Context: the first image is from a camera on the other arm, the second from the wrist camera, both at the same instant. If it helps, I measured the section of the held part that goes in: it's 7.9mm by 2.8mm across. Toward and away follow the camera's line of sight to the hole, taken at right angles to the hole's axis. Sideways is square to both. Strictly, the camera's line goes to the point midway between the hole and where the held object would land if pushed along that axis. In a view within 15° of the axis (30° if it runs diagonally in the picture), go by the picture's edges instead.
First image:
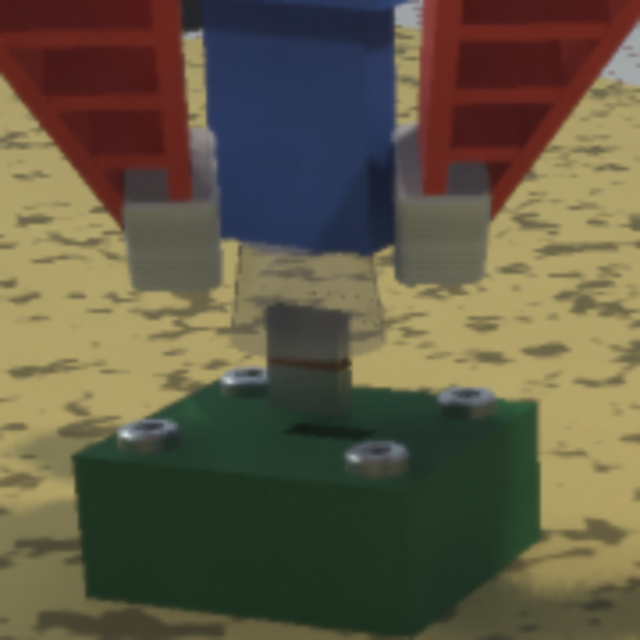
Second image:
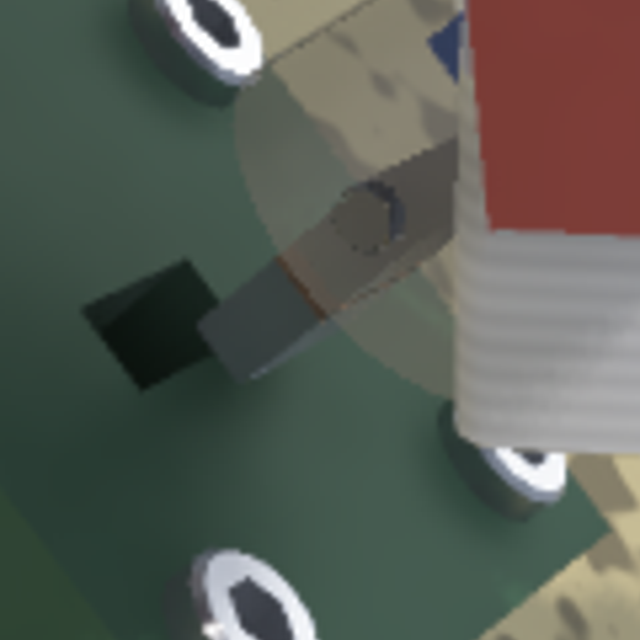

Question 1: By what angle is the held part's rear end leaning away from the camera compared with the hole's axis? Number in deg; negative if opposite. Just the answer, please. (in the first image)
-1
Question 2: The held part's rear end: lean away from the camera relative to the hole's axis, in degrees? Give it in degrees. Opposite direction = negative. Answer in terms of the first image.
-1
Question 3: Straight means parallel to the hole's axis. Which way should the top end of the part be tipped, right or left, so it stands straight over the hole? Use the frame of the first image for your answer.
It should be tipped left.
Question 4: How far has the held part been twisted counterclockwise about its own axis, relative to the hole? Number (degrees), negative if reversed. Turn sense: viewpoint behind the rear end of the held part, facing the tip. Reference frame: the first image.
0
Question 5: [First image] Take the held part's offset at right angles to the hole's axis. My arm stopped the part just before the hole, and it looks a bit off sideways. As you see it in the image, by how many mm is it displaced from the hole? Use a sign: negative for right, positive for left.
+2 mm
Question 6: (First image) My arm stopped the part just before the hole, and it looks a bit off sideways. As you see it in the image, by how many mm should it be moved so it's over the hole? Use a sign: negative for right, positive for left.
-2 mm
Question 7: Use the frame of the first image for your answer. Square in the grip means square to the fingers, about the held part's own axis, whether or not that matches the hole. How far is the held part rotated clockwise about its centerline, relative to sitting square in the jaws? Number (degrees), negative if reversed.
+29
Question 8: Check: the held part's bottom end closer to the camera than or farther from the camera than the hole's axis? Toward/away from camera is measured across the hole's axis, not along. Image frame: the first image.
farther
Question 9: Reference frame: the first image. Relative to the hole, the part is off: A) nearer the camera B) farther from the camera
B
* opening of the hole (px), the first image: [329, 431]
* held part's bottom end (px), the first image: [310, 409]
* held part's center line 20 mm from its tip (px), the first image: [304, 208]
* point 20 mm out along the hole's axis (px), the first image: [317, 229]
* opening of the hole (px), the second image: [164, 323]
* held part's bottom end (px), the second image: [264, 331]
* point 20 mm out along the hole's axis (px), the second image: [548, 5]
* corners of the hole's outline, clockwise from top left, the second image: [78, 308], [187, 257], [246, 336], [140, 392]
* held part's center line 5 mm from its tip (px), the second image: [352, 259]
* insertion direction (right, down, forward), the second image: [-0.74, 0.49, 0.47]
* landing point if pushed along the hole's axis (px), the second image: [238, 352]
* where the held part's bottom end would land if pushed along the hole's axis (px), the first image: [311, 422]
